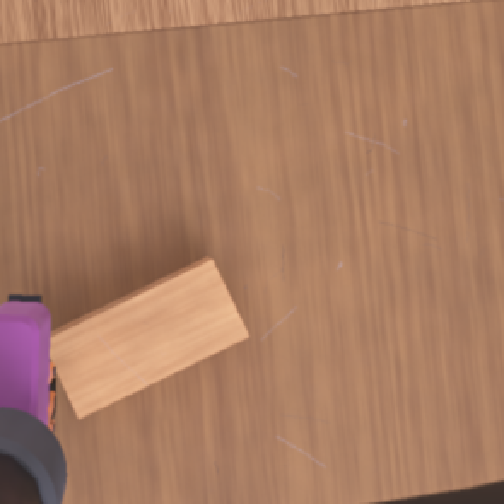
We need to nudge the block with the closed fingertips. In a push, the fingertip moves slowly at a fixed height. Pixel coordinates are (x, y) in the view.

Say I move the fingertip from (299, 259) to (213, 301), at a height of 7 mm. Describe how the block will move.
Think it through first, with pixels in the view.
In the view, it goes mostly left.
The center of mass is at (145, 334).
The push's line passes through the center of mass.
Pushing left, through the center of mass, slides it with almost no turn.
Answer: It slides along with almost no turn.
